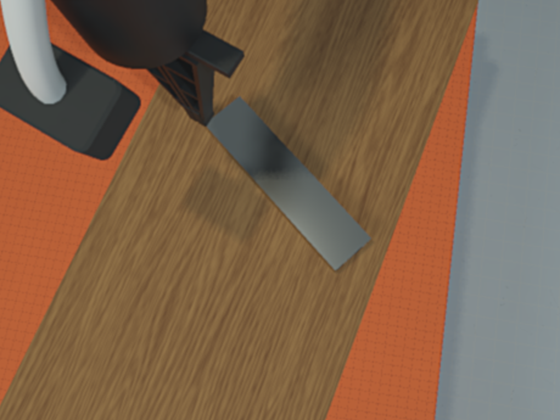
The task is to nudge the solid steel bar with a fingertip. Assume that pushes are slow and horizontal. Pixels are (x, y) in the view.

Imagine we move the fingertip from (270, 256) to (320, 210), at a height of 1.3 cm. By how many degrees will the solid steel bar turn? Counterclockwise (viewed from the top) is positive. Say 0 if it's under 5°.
19
